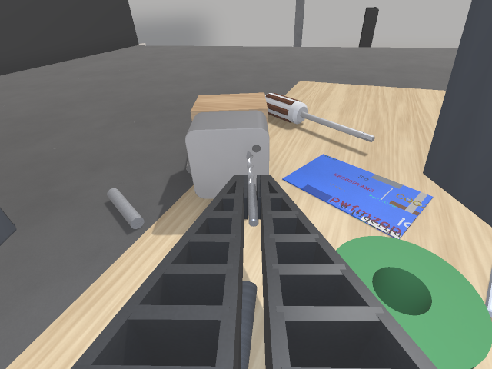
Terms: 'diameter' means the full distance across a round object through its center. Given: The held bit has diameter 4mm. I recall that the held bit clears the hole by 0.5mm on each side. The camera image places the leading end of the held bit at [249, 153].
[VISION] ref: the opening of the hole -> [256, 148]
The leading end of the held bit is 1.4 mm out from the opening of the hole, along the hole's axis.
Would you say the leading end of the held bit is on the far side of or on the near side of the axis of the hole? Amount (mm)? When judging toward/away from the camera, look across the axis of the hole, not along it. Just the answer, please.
Far side, 2.6 mm

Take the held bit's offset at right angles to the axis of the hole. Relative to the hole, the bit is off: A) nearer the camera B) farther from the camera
B
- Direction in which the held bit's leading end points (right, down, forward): [-0.02, -0.58, 0.82]

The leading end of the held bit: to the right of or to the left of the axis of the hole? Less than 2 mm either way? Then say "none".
Left
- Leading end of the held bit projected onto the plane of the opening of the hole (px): [249, 152]
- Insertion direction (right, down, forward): [0.00, -0.58, 0.81]

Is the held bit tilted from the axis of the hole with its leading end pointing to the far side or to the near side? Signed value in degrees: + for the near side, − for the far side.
-0.3
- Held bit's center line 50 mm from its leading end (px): [253, 209]
